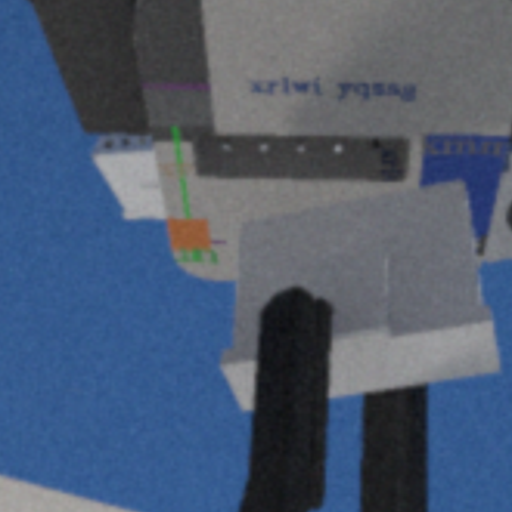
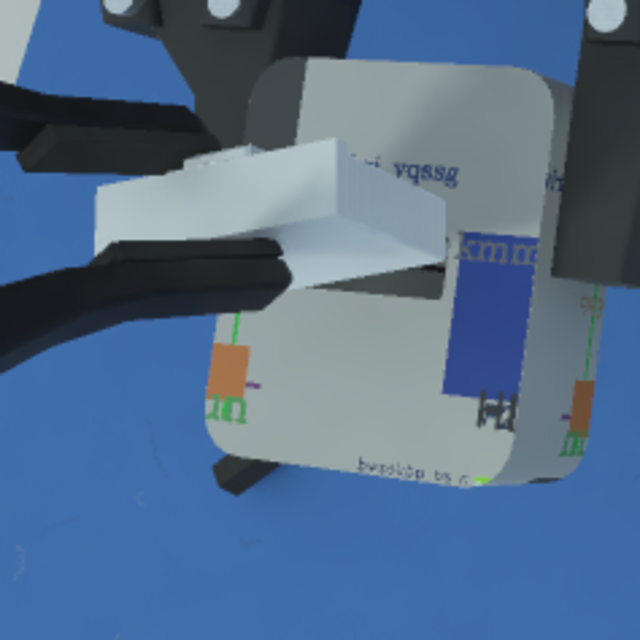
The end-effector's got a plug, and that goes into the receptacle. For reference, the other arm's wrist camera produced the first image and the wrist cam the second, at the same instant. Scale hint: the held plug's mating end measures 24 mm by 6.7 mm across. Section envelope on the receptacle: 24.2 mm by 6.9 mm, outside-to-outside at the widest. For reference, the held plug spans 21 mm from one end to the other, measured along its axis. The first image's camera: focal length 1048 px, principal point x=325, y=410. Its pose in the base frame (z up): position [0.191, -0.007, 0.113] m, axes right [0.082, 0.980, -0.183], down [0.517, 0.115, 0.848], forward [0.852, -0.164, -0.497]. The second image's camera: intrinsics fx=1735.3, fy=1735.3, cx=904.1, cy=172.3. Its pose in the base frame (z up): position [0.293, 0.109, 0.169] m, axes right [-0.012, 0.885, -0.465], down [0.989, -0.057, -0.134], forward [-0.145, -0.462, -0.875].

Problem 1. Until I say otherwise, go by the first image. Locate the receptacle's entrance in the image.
x=301, y=158

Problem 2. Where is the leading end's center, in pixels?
x=355, y=222

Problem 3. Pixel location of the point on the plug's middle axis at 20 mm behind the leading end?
x=361, y=364

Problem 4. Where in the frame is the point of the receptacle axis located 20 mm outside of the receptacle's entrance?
x=295, y=300

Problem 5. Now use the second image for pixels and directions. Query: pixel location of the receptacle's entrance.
x=350, y=259

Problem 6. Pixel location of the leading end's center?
x=342, y=249

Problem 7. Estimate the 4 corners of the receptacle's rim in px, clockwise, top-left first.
x=263, y=220, x=450, y=236, x=442, y=300, x=254, y=282

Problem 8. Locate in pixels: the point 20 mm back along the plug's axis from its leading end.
x=217, y=201

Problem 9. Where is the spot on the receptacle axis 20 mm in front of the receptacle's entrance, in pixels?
x=225, y=240

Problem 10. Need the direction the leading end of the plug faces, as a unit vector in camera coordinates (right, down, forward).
[0.28, 0.26, 0.93]

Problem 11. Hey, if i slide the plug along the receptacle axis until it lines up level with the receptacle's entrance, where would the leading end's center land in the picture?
x=399, y=258

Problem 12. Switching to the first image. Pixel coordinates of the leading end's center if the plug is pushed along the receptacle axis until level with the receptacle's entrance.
x=356, y=155

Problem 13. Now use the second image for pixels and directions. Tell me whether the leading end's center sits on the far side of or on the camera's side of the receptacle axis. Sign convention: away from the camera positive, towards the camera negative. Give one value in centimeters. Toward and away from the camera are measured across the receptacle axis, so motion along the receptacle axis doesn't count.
-0.61

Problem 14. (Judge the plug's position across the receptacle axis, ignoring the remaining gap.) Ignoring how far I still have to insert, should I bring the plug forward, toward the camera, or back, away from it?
I should bring it back.

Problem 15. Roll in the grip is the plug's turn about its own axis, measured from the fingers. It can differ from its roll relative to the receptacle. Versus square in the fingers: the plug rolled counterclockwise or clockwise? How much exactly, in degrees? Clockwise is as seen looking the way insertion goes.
Clockwise, 26.4 degrees

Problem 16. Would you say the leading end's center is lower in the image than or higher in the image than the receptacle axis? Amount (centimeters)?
Higher, 0.10 cm

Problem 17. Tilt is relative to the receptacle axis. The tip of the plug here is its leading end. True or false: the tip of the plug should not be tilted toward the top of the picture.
False

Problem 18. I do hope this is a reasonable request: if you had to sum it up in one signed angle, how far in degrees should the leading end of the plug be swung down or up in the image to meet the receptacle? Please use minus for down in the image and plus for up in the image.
+7.1°

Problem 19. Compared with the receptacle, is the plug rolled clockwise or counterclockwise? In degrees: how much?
Counterclockwise, 14.3 degrees

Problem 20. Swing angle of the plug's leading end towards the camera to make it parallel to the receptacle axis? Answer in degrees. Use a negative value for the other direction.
+0.9

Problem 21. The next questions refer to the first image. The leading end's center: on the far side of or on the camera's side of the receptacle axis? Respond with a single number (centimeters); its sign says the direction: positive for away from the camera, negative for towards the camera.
-0.06

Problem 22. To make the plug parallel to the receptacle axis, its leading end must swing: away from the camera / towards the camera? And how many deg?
Towards, 7.0 degrees
